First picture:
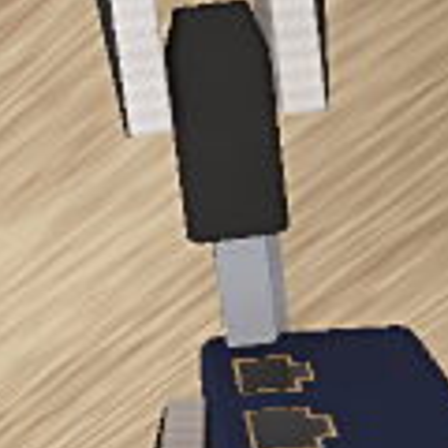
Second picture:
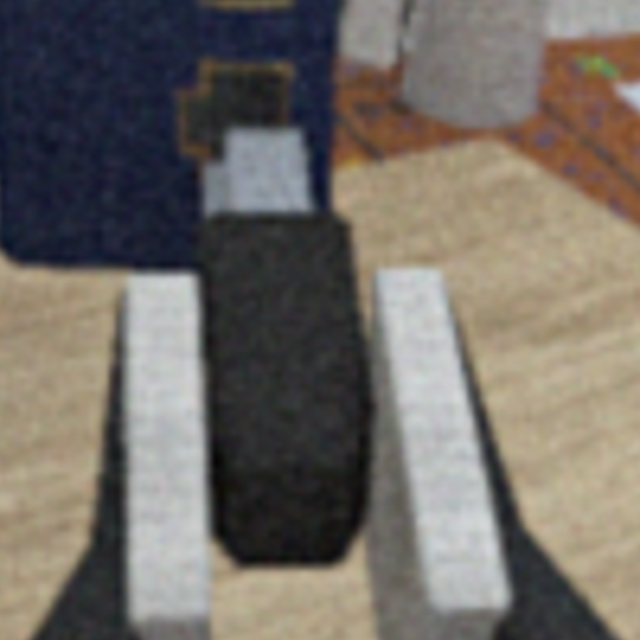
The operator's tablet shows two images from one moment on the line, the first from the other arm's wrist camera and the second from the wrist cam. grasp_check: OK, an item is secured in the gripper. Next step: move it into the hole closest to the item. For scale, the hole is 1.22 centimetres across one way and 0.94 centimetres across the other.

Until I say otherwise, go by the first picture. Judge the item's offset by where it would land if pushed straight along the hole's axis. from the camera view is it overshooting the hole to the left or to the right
to the left
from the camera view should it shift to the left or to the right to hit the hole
to the right
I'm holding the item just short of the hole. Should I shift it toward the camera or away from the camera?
I should shift it toward the camera.
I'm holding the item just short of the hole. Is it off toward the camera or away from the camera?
It's off away from the camera.
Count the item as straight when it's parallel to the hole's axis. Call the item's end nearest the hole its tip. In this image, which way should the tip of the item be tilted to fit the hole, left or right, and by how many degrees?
Left, 5 degrees
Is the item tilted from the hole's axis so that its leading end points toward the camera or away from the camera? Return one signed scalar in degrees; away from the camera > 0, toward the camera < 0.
0
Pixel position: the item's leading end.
(248, 332)
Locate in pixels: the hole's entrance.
(266, 374)
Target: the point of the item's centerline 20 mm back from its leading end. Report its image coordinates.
(231, 190)
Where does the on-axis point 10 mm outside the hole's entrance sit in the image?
(263, 304)
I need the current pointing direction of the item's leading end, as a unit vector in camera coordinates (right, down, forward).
[0.11, 0.95, 0.28]
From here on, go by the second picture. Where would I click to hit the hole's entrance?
(244, 123)
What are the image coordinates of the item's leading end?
(263, 183)
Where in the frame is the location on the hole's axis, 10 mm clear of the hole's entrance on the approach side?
(240, 182)
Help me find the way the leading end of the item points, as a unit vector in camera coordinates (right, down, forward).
[0.00, -0.53, 0.85]
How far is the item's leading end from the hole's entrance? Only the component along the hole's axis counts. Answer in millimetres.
5.2 mm
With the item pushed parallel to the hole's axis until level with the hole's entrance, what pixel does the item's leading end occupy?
(265, 153)
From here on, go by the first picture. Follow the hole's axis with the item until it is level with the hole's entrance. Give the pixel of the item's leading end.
(249, 367)
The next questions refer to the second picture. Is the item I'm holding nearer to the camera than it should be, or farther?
It's farther than it should be.
